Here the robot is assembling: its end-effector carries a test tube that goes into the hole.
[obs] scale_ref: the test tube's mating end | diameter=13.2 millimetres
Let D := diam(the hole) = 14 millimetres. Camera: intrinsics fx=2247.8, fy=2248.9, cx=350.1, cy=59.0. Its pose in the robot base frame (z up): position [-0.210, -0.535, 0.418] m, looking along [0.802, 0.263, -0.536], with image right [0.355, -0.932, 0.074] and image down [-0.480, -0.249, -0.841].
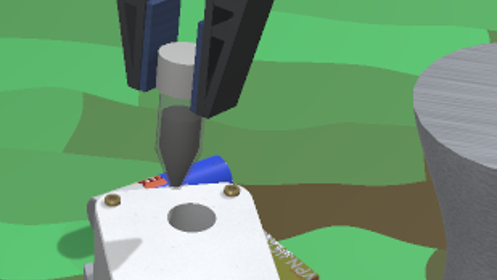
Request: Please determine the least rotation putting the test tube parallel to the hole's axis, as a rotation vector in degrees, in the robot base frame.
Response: [1, -10, 0]

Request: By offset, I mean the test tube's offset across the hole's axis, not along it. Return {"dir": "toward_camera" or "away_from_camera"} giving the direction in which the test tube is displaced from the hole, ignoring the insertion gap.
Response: {"dir": "toward_camera"}

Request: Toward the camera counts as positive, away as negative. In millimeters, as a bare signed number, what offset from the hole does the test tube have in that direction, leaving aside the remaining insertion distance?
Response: 2

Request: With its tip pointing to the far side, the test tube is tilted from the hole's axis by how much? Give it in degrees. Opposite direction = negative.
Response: -9

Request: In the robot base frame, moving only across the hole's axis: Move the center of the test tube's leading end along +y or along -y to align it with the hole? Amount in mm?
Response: -y, 4 mm

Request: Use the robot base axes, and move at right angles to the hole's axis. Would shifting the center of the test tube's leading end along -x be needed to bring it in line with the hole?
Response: no

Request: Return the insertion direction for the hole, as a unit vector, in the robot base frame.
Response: [0.00, 0.00, -1.00]

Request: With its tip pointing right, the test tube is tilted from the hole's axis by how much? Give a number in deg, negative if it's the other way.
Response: -3

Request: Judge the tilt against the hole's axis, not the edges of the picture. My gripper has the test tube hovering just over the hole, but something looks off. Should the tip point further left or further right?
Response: Further right.
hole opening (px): (191, 217)
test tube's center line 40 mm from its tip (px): (187, 57)
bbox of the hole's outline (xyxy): [166, 203, 216, 232]
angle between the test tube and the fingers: 0 degrees
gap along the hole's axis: 12 mm
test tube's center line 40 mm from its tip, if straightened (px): (179, 68)
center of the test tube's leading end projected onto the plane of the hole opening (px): (173, 221)
